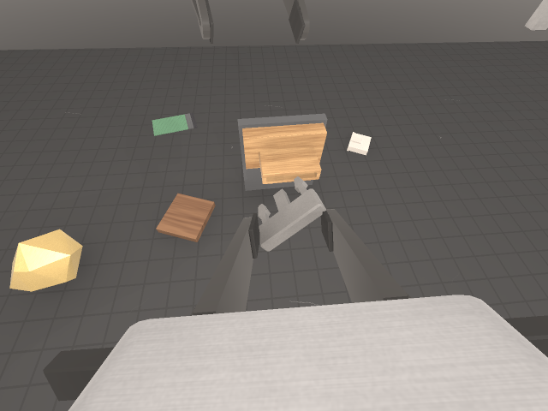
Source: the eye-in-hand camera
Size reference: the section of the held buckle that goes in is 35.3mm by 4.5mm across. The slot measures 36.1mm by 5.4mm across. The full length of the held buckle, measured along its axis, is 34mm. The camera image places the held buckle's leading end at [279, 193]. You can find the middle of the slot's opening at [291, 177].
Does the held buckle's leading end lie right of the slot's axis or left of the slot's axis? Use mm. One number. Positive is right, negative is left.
-10.1

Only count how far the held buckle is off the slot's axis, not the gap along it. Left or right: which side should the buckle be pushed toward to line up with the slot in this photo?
right

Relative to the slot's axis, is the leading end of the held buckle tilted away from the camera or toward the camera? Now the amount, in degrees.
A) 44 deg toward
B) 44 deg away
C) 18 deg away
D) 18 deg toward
C

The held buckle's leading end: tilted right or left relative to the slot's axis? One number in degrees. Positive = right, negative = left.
-7

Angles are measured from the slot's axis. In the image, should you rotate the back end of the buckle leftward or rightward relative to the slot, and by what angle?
Leftward, 7°

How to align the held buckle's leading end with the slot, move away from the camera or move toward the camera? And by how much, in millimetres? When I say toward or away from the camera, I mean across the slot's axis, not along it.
Away, 11.5 mm

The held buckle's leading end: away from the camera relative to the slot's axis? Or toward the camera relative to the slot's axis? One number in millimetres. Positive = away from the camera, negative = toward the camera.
-11.5

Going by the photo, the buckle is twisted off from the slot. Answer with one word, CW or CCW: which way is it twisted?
CCW

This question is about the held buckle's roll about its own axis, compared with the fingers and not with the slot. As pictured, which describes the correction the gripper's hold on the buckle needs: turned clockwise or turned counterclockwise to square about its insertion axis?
It needs to be turned clockwise.

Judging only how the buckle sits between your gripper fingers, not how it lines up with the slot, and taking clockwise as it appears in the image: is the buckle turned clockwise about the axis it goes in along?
No

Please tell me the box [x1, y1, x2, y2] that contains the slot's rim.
[266, 172, 317, 181]

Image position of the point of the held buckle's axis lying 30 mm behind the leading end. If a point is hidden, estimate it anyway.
[291, 224]

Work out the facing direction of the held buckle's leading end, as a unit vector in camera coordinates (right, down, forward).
[-0.19, -0.58, 0.79]

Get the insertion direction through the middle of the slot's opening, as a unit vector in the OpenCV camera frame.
[-0.14, -0.82, 0.56]

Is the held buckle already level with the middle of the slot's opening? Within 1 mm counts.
No

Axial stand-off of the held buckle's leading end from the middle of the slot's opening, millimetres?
20.5 mm

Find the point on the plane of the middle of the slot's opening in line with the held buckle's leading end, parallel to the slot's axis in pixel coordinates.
[275, 169]

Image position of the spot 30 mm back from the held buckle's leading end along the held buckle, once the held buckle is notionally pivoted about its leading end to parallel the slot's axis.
[287, 236]
